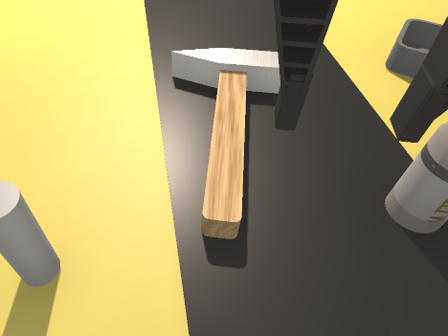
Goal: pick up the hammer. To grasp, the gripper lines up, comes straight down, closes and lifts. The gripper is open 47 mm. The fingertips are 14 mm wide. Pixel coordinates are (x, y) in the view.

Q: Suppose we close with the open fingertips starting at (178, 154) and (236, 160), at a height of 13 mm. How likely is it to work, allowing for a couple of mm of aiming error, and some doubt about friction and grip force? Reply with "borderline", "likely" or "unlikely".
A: unlikely
